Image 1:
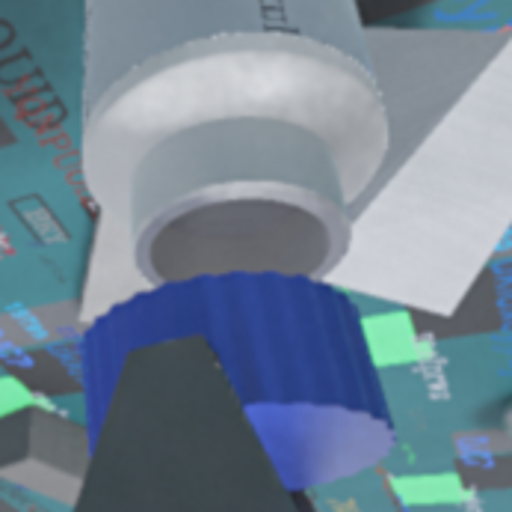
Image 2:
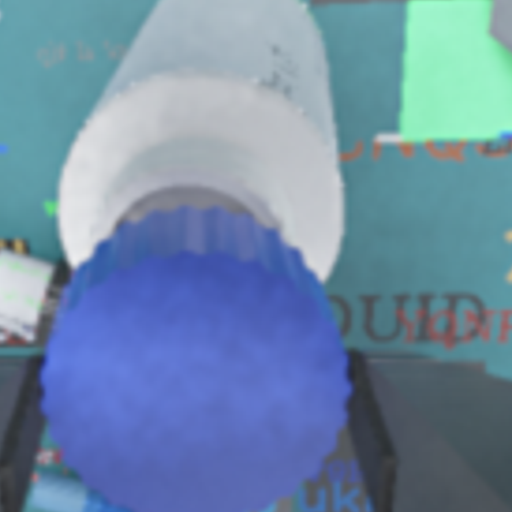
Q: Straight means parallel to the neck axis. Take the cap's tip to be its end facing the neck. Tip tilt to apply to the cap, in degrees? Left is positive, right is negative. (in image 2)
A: -5°

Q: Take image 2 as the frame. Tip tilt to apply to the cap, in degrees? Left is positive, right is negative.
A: -5°

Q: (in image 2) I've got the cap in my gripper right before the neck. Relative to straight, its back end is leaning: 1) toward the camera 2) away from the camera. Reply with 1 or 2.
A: 1

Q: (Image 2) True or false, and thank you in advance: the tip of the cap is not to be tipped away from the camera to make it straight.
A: True

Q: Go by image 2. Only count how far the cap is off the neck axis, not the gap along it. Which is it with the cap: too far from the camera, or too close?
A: Too far from the camera, 4 mm.

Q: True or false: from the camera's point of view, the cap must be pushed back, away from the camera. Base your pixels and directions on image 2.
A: False

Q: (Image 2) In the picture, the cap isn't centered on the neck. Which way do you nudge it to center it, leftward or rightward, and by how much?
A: Leftward, 2 mm
